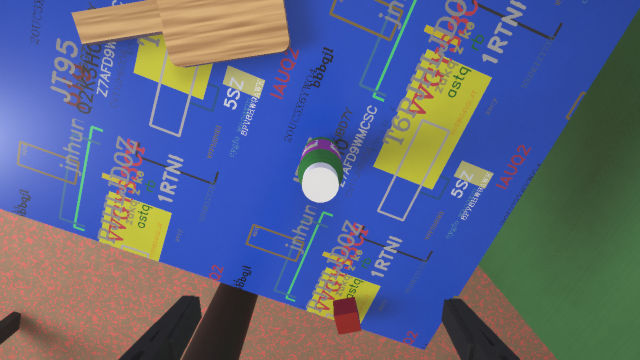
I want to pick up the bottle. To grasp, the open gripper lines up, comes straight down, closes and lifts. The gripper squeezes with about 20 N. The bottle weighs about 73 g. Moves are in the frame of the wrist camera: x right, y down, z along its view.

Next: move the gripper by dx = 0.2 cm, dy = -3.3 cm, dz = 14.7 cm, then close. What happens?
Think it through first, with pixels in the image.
Open fingertips: [268, 197] and [376, 198]
Their height above the table: 8.0 cm
Way in: clear.
The fingers overlap it by 2.1 cm from their tips.
They meet a corner or a slope.
That's too steep for friction to hold.
Answer: It slips out as the fingers close.

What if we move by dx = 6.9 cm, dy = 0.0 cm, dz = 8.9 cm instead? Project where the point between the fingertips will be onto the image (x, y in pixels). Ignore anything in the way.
[426, 252]

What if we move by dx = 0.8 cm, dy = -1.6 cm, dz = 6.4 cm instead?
[335, 234]

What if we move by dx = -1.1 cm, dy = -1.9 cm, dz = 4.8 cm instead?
[299, 235]

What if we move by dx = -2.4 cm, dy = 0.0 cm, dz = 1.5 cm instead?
[264, 293]

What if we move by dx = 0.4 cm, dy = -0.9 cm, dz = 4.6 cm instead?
[328, 254]

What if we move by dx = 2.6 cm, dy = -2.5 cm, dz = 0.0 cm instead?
[390, 241]
